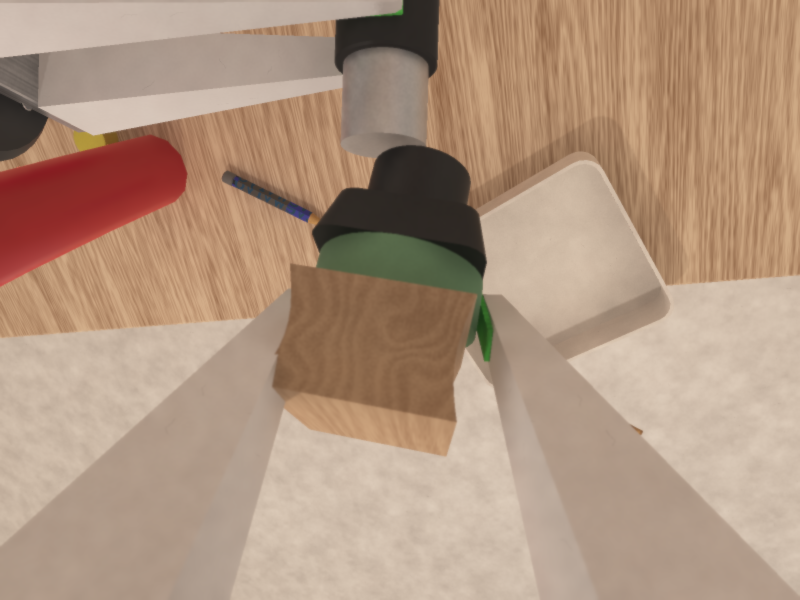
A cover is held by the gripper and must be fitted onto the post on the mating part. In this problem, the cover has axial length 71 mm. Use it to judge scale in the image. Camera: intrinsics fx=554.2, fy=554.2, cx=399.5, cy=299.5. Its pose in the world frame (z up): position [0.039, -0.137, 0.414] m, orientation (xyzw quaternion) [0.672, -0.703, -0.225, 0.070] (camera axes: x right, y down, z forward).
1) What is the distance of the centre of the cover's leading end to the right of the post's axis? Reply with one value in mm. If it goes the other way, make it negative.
10.9

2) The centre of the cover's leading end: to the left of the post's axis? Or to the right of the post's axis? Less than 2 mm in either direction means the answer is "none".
right

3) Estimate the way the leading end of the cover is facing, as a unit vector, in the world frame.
[0.67, -0.11, -0.73]

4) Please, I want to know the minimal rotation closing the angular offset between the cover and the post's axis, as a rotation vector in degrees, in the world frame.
[2, -21, 5]

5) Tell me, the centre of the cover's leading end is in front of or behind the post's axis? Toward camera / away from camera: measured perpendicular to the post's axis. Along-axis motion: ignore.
behind

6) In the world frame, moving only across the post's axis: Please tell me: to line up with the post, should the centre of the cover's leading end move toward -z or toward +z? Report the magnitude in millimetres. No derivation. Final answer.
+z, 4.7 mm

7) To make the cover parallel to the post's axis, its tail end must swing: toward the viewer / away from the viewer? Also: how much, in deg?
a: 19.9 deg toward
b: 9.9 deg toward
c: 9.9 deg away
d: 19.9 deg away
d

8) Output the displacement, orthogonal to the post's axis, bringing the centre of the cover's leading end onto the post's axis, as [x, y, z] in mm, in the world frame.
[2.5, 10.0, 4.7]

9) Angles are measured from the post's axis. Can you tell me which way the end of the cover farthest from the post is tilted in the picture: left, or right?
Left

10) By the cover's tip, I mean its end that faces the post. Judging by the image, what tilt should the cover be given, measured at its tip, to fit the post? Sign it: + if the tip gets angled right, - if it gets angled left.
-9.7°

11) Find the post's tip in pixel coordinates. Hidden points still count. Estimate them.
[383, 146]

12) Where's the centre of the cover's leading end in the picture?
[421, 176]

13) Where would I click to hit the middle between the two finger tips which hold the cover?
[394, 303]

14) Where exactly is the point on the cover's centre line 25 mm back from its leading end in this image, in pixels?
[404, 254]

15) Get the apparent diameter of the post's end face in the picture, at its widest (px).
86 px

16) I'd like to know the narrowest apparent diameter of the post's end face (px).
26 px

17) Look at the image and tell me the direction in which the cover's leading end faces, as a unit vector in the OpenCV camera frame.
[0.20, -0.91, 0.36]

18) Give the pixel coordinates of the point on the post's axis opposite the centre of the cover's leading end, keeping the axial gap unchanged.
[382, 172]

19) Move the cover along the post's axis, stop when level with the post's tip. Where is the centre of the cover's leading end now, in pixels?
[422, 151]

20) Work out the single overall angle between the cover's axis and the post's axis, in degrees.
22.1 deg
